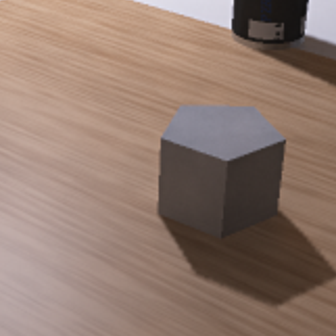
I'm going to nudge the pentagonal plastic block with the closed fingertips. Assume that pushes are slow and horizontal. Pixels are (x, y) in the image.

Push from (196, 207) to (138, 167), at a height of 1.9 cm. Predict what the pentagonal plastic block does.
It slides, and turns clockwise by about 15° (seen from above).
